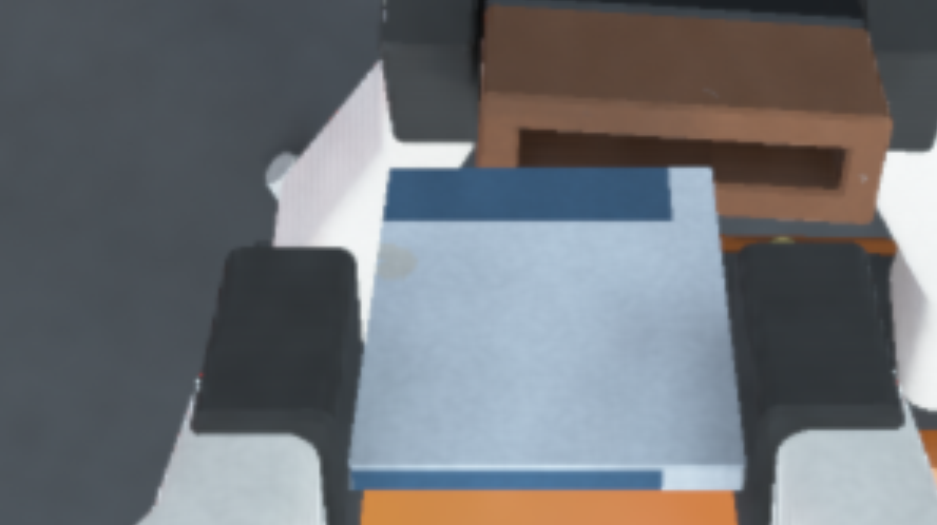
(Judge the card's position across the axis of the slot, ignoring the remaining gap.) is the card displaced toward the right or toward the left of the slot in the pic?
toward the left
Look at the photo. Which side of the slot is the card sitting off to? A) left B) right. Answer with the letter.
A
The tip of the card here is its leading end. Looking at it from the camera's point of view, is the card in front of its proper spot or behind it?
front
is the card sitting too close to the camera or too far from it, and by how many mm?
too close to the camera, 4.6 mm
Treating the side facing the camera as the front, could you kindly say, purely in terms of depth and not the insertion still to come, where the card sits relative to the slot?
In front of it
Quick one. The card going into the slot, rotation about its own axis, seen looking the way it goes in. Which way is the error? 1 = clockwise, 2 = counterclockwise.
2
